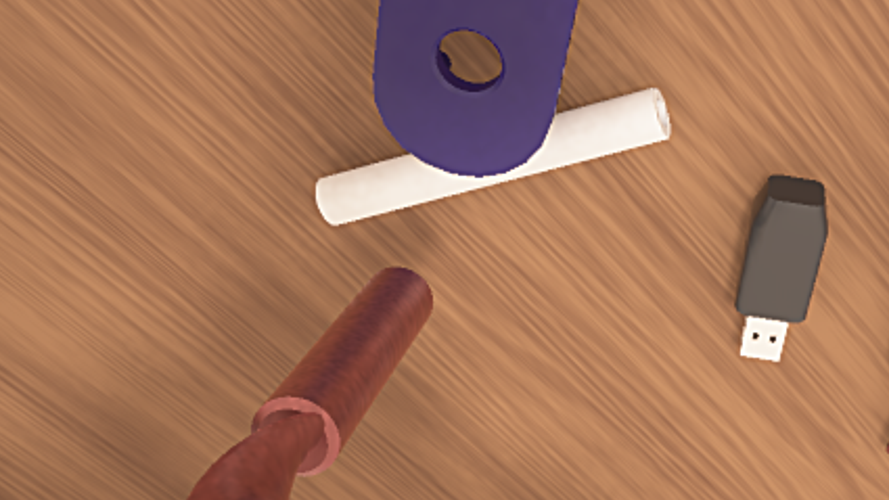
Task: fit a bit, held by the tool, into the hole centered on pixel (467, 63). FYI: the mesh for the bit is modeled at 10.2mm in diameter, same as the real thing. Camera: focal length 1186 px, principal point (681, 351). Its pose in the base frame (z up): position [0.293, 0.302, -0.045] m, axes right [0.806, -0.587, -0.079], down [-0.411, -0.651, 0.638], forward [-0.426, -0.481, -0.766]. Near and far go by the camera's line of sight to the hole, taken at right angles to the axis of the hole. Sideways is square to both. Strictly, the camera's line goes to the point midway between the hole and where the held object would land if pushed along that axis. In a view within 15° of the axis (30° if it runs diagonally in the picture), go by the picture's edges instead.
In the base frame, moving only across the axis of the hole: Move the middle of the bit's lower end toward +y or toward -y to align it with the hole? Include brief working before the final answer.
Move to the right ≈ -5.3 mm, along [0.44, -0.90, 0.00]
Move away from the viewer ≈ -22.0 mm, along [-0.90, -0.44, 0.00]
y: -5.3 × -0.9 + -22.0 × -0.44 = 14.4 mm
So: +y
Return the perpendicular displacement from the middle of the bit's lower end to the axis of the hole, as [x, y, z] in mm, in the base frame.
[17.3, 14.5, 0.0]
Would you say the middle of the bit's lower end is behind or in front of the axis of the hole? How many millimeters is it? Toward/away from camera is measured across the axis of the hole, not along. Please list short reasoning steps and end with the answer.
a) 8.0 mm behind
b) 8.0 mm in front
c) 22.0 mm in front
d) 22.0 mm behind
Leading end at (401, 296), hole at (467, 63)
Gap along the axis ≈ 32.5 mm
Pushed straight in, it lands at (450, 181)
Its miss has a component of 113.4 px away from the viewer
Scale that way ≈ 5.16 px/mm
Offset = 113.4 / 5.16 = 22.0 mm
So: d
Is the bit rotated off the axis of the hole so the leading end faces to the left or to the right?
right
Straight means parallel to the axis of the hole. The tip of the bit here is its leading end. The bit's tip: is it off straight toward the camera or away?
Away, by 15°.
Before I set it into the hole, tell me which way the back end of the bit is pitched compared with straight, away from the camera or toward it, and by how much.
Toward the camera by 15°
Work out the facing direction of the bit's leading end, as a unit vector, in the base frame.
[-0.19, -0.21, -0.96]
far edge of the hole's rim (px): (456, 90)
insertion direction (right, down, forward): [0.08, -0.64, 0.77]
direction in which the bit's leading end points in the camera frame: [0.05, -0.39, 0.92]
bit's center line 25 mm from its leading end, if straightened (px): (352, 410)
